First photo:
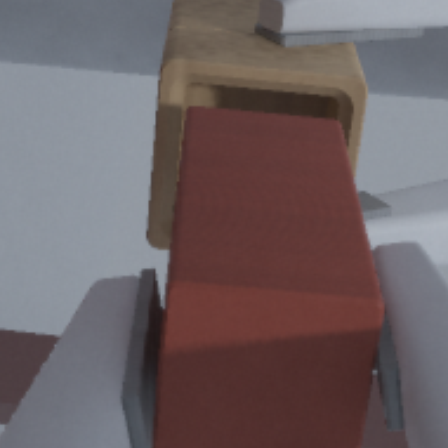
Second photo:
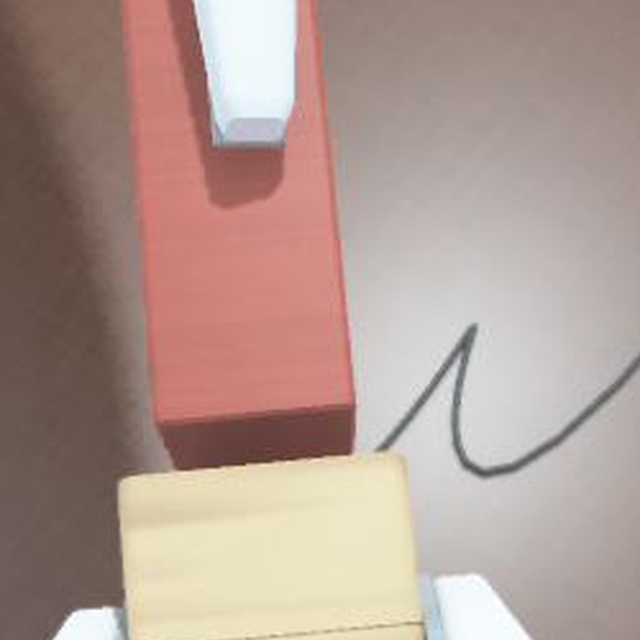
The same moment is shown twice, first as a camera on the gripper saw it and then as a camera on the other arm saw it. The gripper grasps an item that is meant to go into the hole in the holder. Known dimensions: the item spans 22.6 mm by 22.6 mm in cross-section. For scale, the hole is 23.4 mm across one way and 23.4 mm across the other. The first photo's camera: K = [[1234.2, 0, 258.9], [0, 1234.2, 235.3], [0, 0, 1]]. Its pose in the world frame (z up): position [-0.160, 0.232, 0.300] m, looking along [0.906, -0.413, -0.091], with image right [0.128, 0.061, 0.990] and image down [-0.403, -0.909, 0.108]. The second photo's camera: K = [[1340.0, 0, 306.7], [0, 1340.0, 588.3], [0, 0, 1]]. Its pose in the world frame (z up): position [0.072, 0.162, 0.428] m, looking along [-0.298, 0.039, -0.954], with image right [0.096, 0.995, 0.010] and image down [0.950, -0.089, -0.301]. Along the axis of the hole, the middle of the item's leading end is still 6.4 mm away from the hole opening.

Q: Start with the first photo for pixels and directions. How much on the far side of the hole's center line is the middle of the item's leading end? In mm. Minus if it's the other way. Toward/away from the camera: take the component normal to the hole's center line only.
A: 0
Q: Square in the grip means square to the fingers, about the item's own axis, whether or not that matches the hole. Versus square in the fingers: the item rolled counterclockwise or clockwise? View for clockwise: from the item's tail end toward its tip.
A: Clockwise
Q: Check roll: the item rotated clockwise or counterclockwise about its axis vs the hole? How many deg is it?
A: 0°
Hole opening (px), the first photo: [254, 166]
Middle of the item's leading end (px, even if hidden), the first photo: [256, 184]
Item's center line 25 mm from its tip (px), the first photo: [259, 256]
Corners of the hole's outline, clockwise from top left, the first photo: [184, 85], [341, 101], [321, 243], [171, 229]
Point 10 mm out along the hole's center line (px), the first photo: [255, 191]
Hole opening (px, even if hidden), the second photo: [267, 495]
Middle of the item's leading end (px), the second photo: [260, 443]
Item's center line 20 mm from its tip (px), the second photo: [246, 282]
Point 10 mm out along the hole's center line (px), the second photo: [259, 413]
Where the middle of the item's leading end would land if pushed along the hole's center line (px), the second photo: [265, 495]
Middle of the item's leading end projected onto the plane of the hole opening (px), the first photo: [255, 168]
